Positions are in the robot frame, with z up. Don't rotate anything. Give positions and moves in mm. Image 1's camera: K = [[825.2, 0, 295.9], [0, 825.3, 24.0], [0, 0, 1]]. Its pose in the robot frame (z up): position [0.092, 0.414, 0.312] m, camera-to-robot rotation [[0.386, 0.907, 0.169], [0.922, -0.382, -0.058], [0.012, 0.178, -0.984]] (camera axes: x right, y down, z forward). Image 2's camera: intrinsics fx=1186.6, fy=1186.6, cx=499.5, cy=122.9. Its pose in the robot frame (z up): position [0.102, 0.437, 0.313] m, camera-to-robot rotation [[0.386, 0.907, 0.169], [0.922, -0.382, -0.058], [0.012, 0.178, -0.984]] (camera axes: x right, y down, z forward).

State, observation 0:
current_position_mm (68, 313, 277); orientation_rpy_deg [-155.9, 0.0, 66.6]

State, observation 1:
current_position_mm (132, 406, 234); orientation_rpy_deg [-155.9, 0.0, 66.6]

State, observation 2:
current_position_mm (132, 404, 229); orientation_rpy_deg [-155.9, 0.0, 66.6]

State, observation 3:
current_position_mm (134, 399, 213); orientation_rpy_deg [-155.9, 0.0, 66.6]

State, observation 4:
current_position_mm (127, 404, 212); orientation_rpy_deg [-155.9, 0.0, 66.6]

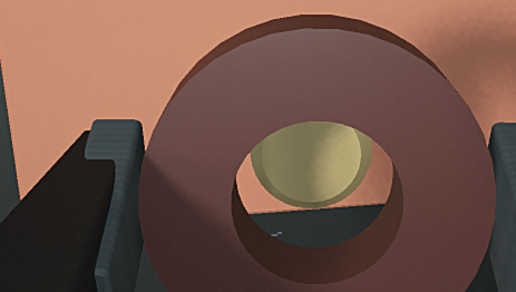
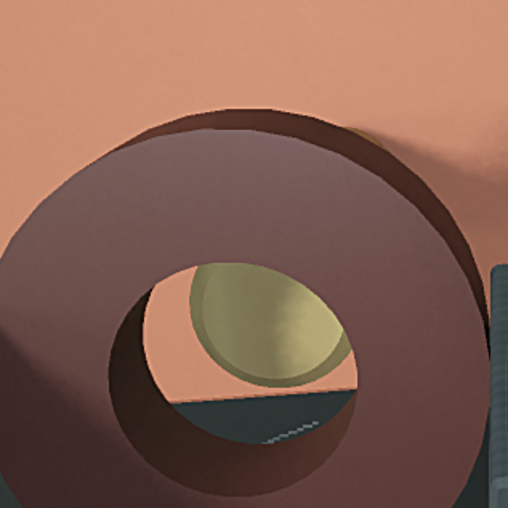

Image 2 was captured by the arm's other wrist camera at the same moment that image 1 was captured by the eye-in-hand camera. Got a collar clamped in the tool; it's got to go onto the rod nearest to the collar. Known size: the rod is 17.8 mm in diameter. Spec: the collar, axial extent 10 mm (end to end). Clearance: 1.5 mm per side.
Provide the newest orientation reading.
[-155.9, 0.0, 66.6]

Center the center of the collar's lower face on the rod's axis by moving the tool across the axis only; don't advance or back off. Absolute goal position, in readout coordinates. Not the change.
(128, 404, 212)
